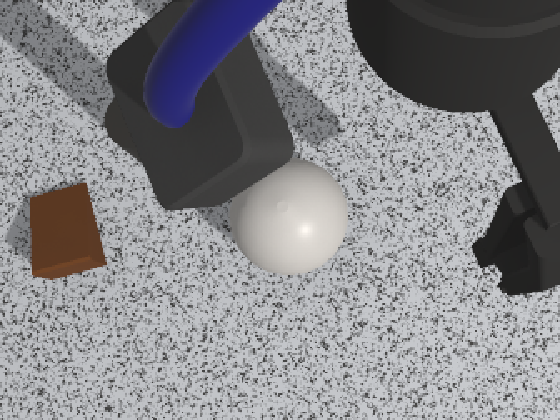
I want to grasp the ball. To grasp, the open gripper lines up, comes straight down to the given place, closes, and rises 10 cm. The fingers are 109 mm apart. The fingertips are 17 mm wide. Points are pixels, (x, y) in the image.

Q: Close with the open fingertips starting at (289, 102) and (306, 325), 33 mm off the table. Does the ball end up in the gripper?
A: Yes
